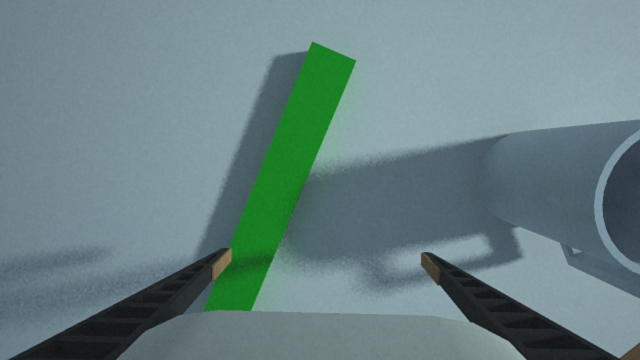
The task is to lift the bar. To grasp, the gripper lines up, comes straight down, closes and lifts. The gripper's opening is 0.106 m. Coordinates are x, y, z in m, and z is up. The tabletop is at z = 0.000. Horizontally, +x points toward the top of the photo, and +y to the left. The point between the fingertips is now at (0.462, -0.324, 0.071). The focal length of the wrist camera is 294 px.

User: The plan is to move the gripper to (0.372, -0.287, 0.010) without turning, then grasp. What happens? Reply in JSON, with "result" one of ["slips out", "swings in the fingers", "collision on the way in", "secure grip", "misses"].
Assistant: {"result": "misses"}
